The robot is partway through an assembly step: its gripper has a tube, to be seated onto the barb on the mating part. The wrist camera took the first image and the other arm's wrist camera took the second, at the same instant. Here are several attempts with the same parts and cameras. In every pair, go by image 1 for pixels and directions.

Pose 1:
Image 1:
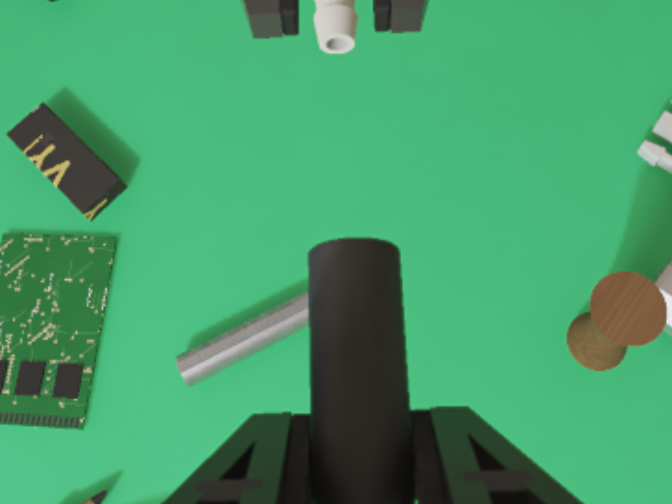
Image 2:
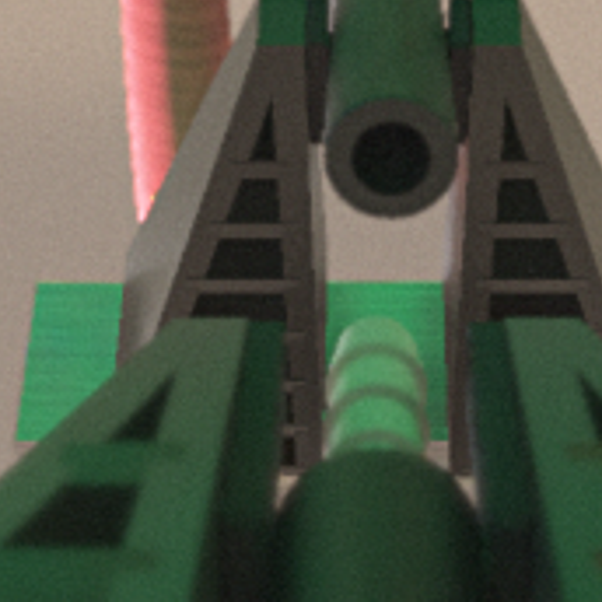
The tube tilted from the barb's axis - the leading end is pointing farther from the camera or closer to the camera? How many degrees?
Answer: closer, 2°

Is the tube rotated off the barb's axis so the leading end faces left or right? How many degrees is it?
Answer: 0°

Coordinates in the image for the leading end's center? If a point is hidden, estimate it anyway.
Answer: [353, 251]

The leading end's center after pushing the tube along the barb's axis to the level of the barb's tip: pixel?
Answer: [345, 43]

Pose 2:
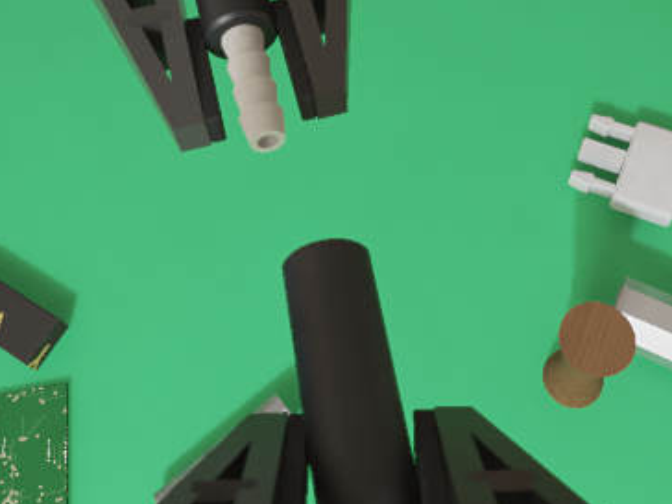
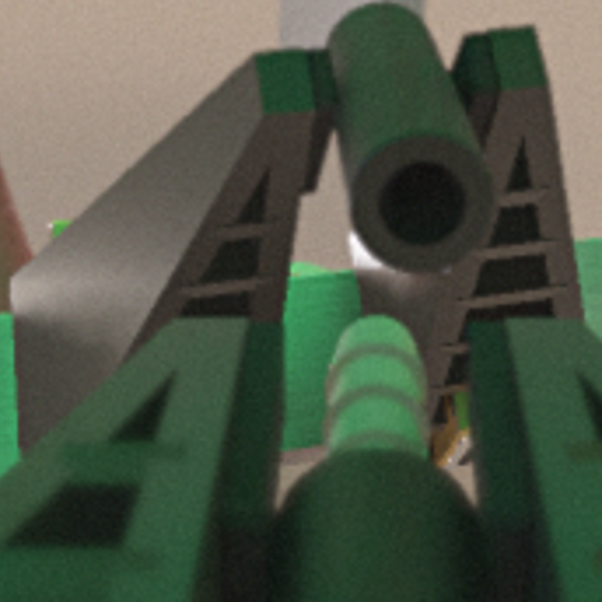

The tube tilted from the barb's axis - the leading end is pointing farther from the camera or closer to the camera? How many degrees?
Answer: farther, 4°

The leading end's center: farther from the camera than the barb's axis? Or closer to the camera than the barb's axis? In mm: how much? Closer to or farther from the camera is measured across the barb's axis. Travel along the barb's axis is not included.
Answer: farther, 1.6 mm

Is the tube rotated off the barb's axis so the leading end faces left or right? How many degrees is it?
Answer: right, 4°

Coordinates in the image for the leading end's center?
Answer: [325, 260]

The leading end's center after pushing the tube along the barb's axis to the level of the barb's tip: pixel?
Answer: [293, 141]

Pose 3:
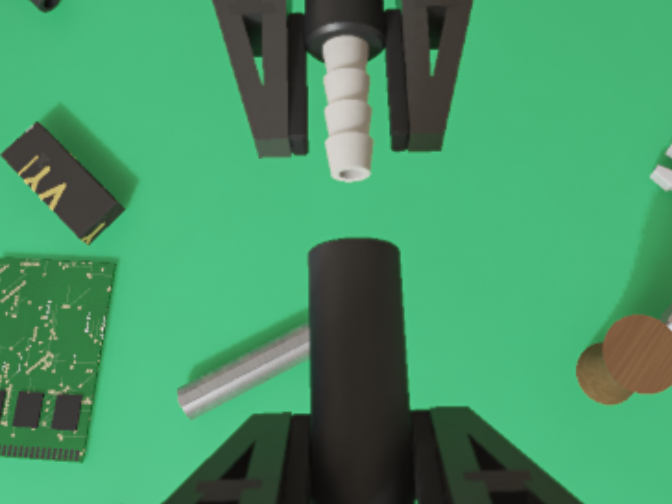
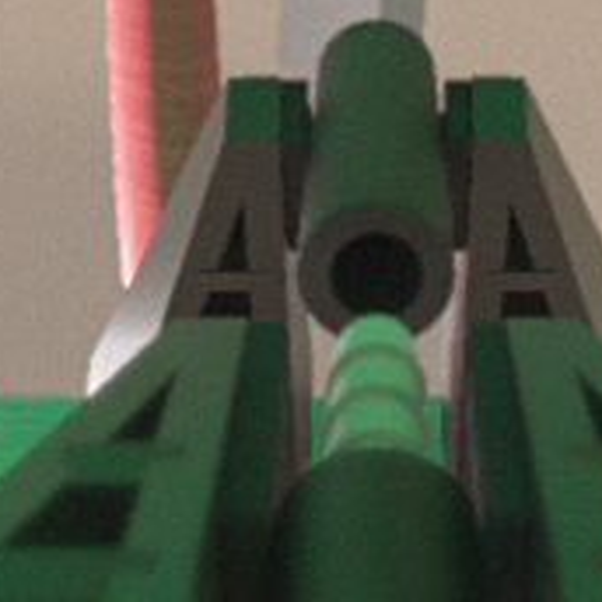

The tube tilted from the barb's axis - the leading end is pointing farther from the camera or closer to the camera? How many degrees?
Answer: 0°

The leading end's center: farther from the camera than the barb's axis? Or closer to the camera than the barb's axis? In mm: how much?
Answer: 0.0 mm

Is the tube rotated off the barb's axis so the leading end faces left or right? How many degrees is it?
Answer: 0°

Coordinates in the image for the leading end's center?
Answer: [353, 251]

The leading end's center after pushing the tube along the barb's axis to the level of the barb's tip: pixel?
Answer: [350, 174]

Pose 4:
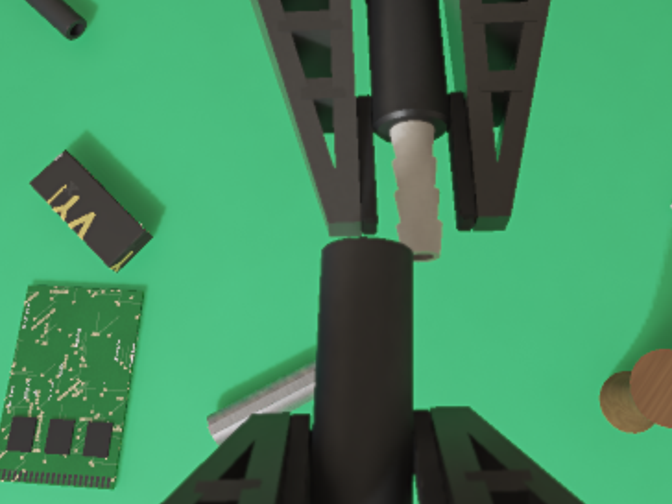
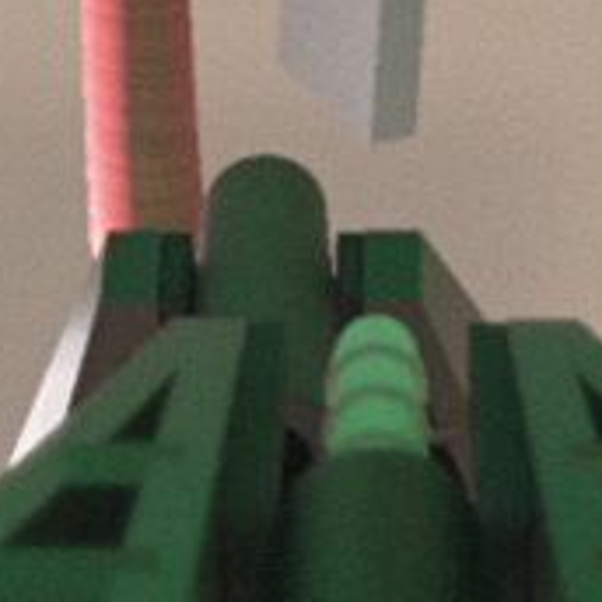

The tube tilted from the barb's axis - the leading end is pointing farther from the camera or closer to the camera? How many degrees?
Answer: farther, 1°

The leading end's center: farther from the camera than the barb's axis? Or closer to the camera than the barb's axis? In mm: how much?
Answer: closer, 9.8 mm

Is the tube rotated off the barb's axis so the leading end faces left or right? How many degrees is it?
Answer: right, 4°

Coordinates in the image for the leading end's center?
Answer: [367, 251]

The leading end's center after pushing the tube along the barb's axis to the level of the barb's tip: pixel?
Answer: [366, 236]

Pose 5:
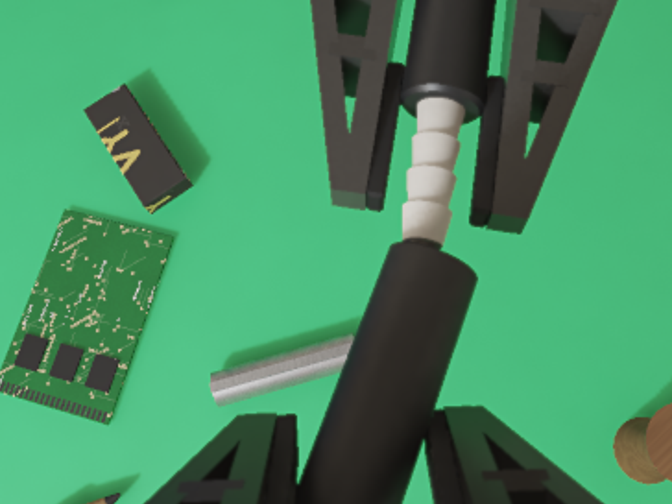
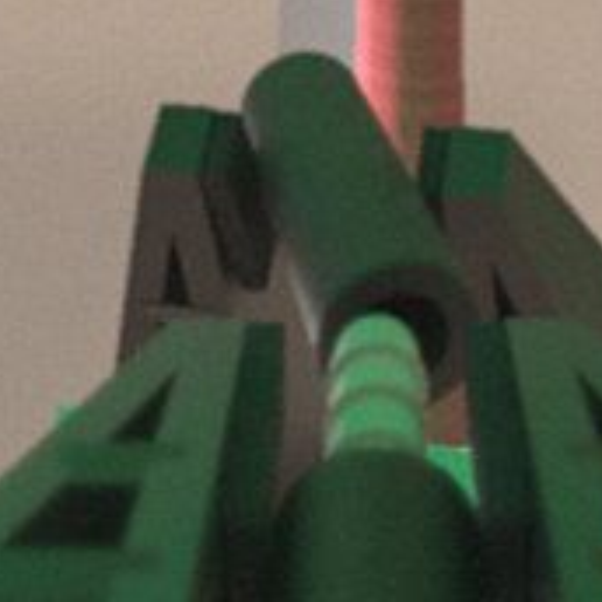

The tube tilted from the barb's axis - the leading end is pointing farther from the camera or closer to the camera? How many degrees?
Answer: 0°

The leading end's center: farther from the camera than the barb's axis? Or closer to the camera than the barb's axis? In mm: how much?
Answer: closer, 0.3 mm

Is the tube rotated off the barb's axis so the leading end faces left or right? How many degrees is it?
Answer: right, 12°

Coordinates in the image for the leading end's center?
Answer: [434, 261]

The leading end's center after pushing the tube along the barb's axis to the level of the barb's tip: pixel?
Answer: [436, 245]

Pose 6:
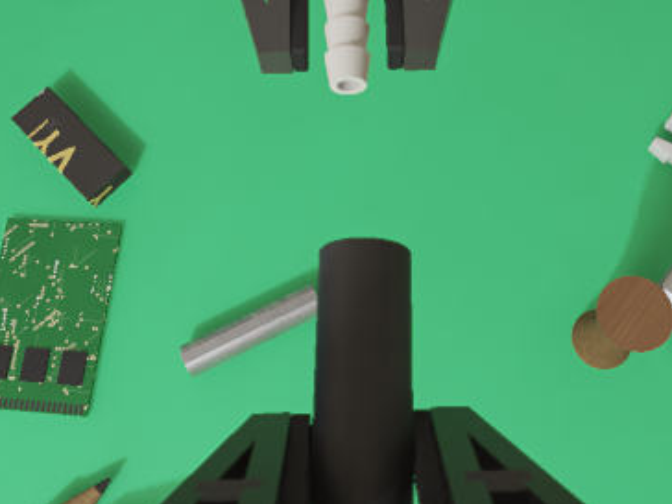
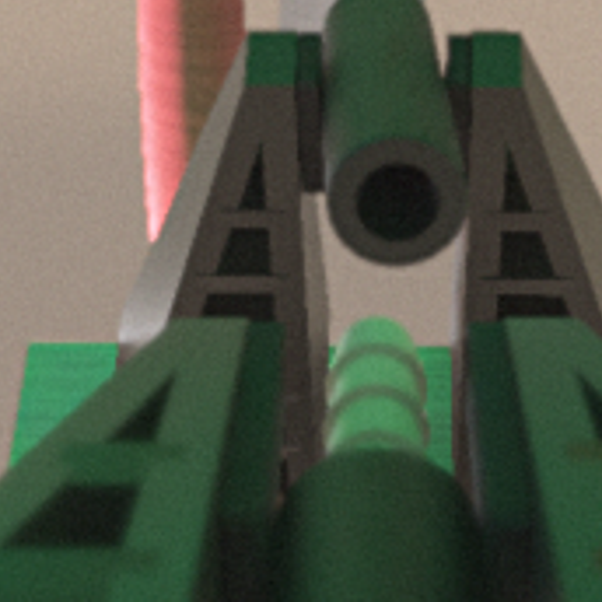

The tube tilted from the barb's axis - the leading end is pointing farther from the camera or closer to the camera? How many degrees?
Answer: 0°

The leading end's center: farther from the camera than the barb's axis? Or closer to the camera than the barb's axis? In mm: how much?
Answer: closer, 0.5 mm

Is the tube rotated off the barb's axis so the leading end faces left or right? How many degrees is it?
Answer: right, 2°

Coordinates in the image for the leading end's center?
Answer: [365, 250]

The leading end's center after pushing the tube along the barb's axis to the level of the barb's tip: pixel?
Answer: [360, 83]
